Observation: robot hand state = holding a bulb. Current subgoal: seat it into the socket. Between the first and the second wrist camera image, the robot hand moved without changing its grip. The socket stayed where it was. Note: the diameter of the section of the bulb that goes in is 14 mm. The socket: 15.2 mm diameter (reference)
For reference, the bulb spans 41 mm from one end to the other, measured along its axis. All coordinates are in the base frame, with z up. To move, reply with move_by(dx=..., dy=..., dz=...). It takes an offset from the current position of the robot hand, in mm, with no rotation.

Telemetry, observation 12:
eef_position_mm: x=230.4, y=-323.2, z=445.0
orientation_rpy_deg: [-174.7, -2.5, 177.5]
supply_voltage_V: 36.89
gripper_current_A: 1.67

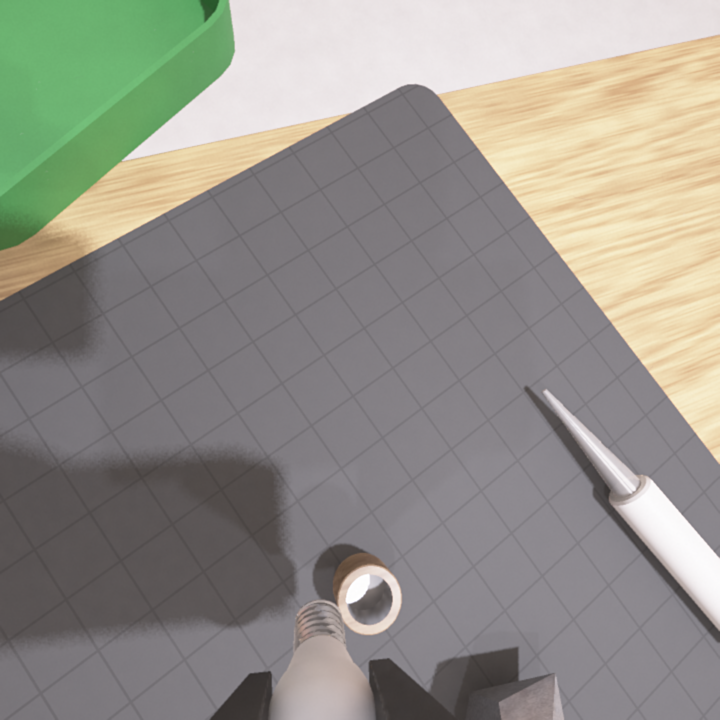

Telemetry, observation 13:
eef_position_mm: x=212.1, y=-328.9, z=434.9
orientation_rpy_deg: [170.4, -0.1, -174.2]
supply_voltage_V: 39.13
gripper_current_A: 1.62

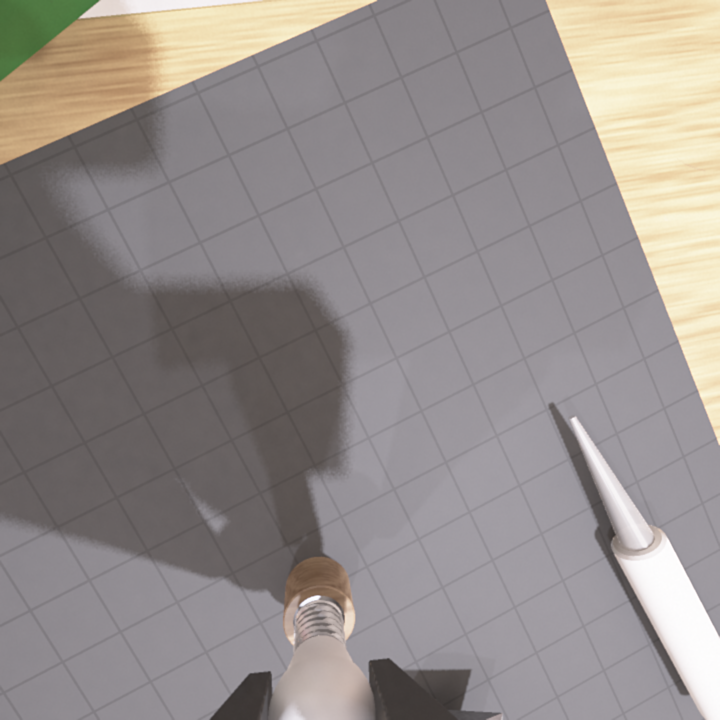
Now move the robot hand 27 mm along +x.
move_by(dx=27.0, dy=0.0, dz=0.0)

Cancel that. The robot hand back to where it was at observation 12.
move_by(dx=18.3, dy=5.7, dz=10.1)

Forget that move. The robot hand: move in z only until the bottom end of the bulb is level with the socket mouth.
move_by(dx=0.0, dy=0.0, dz=-3.1)
